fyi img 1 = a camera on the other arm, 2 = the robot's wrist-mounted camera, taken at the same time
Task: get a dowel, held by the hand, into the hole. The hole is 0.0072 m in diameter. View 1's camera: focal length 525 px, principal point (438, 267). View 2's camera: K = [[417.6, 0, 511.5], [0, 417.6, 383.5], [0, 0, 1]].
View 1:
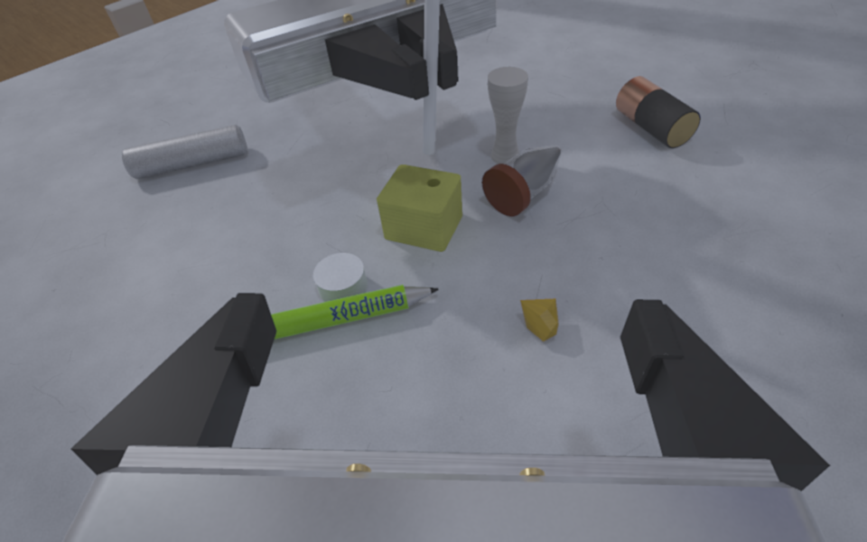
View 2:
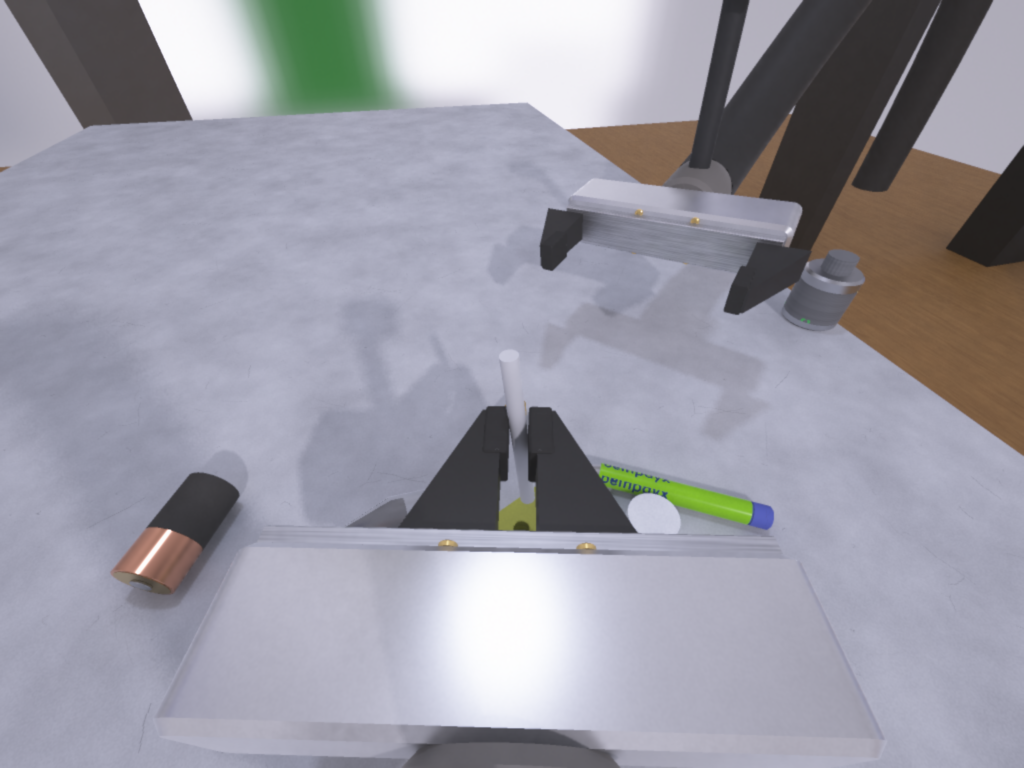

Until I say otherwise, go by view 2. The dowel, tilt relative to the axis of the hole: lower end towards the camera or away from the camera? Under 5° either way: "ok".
ok
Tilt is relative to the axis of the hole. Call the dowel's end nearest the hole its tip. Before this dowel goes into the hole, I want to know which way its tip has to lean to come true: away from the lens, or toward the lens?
Away from the lens
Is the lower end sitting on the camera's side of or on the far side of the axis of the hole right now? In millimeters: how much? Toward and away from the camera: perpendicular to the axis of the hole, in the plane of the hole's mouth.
far side, 2.3 mm
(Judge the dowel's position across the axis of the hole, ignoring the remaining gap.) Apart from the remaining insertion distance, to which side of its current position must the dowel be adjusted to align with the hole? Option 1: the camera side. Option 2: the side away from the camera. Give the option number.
1
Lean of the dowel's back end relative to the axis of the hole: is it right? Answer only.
no
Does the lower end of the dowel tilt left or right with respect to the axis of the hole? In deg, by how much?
right, 5.7°
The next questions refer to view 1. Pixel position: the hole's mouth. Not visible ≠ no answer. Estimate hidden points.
(433, 182)
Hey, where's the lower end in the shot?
(428, 151)
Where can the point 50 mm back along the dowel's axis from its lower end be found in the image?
(430, 53)
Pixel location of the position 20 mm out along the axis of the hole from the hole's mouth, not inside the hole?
(430, 151)
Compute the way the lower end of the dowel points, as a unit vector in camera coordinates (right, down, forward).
[-0.03, 0.69, 0.72]
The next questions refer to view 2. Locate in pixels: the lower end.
(527, 497)
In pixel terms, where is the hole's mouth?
(521, 528)
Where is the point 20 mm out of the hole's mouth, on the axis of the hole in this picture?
(522, 504)
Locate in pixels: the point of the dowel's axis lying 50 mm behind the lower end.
(516, 413)
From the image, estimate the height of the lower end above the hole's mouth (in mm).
22.0 mm
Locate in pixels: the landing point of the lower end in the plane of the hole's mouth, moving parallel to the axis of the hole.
(526, 523)
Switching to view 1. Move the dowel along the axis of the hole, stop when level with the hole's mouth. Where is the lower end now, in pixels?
(432, 185)
